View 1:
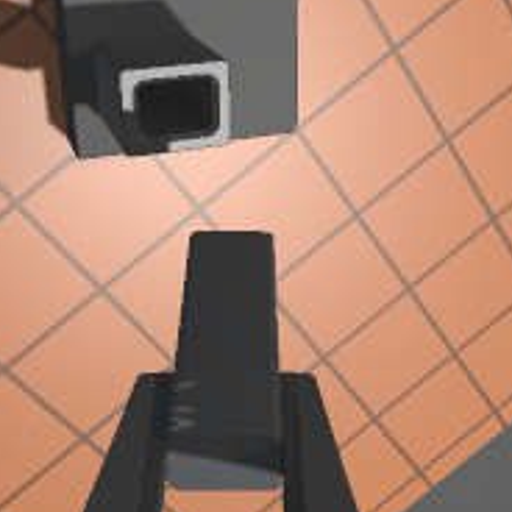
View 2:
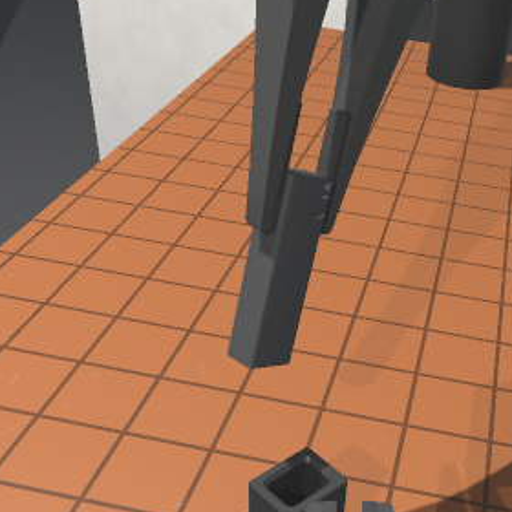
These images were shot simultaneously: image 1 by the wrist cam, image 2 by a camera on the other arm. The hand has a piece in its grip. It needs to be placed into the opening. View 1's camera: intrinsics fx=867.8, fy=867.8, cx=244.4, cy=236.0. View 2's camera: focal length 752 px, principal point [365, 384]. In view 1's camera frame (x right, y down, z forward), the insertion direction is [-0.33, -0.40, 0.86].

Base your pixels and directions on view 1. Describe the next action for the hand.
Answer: Tilt the piece's rear end 20° right and 6° up in the image, pivoting on its tip. Shift the piece 0.5 mm left and 18.9 mm up in the image. Then guide it straight in.
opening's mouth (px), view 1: [177, 109]
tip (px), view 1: [232, 256]
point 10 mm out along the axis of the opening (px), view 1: [190, 122]
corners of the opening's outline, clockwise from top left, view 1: [137, 86], [213, 78], [215, 130], [141, 139]
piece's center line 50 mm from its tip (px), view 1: [224, 446]
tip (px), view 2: [258, 359]
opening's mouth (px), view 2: [298, 480]
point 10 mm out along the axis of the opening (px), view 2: [300, 457]
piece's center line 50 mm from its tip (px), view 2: [297, 184]
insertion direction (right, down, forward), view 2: [-0.09, 0.77, 0.64]
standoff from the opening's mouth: 35.2 mm
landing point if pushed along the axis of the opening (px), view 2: [258, 447]
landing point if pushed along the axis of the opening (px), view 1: [182, 190]
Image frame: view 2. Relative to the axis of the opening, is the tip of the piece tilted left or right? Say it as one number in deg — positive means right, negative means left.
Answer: -11
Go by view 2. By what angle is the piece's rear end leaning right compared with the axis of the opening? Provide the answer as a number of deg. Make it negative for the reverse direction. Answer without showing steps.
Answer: +11
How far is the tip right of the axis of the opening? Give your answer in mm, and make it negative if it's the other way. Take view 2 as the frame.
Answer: -12.6
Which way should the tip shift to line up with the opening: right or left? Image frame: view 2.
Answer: right
